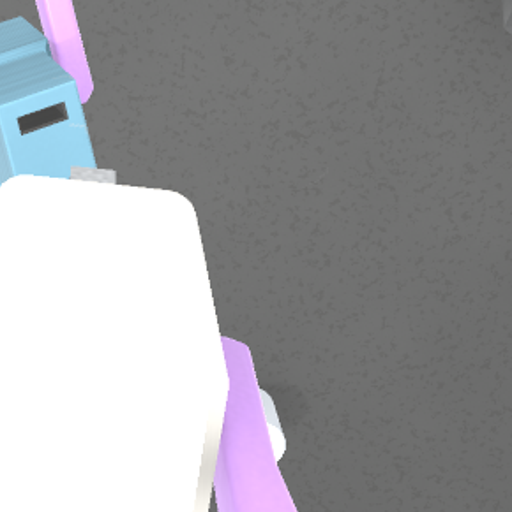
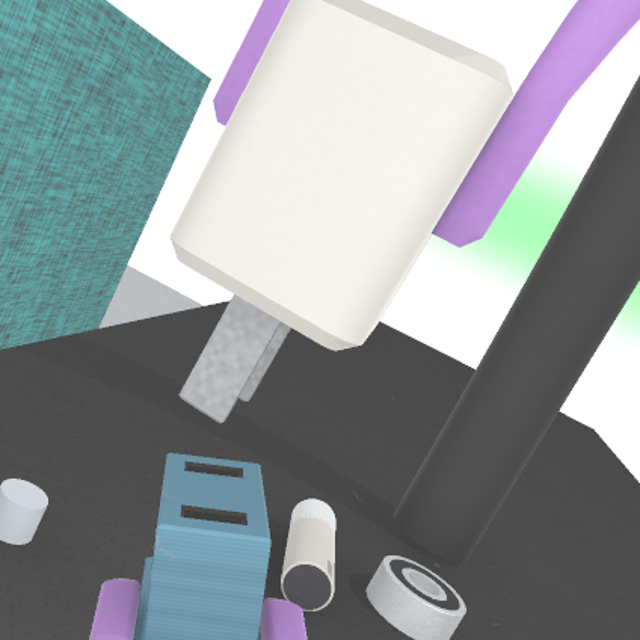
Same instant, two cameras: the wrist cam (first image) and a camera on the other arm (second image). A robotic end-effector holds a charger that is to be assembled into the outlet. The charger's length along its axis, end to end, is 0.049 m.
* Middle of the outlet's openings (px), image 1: [52, 155]
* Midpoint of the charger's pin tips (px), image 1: [88, 210]
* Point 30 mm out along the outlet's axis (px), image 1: [128, 247]
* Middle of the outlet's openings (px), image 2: [213, 490]
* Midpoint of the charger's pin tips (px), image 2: [215, 399]
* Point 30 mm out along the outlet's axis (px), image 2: [242, 257]
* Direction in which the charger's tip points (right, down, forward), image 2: [-0.44, 0.86, 0.25]
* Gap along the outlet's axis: 10 mm
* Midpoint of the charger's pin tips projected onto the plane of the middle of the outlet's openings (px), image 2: [206, 472]
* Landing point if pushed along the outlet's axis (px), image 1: [65, 181]
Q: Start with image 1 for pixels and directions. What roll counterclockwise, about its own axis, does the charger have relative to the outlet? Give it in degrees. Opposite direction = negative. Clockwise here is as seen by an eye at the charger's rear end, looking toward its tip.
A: -18
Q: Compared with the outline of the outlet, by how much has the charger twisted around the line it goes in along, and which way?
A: Clockwise, 18°.
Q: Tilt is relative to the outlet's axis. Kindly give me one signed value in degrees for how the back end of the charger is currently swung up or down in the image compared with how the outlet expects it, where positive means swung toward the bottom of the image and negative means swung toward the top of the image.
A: +4°
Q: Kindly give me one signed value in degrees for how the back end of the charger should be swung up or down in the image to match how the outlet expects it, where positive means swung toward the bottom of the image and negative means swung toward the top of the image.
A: -4°
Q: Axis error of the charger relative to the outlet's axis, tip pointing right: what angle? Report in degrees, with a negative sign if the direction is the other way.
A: 21
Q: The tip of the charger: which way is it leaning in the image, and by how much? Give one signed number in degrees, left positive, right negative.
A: -21°
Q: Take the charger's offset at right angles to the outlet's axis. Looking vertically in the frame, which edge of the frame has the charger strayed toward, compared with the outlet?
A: The bottom edge
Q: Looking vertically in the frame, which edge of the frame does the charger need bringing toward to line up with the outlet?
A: The top edge
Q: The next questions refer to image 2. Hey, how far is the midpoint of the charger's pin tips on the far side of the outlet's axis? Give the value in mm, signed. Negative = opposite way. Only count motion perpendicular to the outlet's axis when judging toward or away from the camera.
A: 5
